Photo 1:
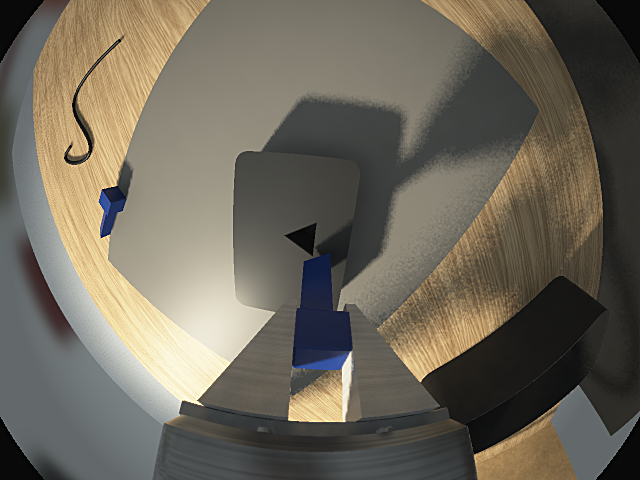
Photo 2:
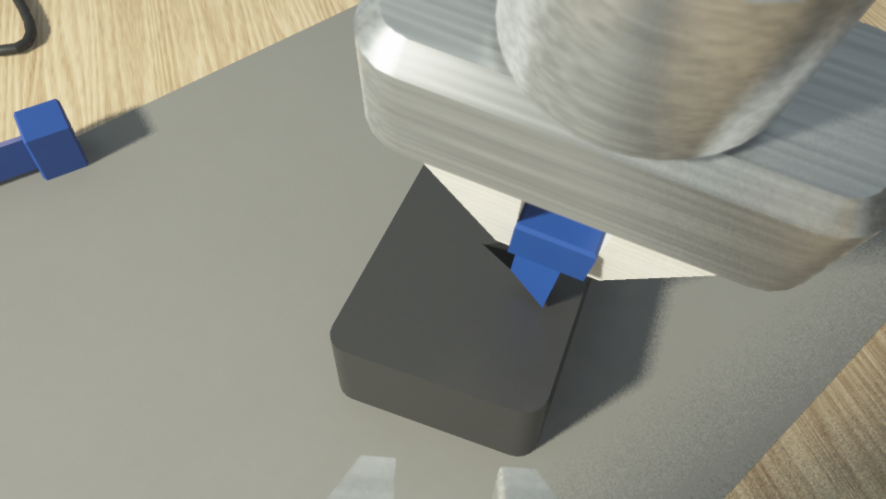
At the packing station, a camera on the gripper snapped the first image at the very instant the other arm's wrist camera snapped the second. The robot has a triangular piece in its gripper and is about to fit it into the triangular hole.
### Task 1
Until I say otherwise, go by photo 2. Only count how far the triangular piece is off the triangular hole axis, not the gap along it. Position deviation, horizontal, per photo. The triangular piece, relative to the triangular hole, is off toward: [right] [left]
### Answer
Right

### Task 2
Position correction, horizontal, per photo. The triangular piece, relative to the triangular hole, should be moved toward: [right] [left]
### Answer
Left

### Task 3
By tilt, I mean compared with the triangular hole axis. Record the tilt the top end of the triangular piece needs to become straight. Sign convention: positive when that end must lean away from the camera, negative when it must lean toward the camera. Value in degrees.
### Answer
18°

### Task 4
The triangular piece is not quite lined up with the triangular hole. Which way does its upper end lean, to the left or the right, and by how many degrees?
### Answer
To the right, 4°

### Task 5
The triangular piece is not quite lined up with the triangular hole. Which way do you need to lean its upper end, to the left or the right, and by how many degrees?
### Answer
To the left, 4°

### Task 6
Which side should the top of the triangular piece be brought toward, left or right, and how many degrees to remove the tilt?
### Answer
Left, 4°

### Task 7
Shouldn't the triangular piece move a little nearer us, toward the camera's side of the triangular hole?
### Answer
No

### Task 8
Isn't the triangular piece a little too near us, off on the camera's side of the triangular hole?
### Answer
Yes
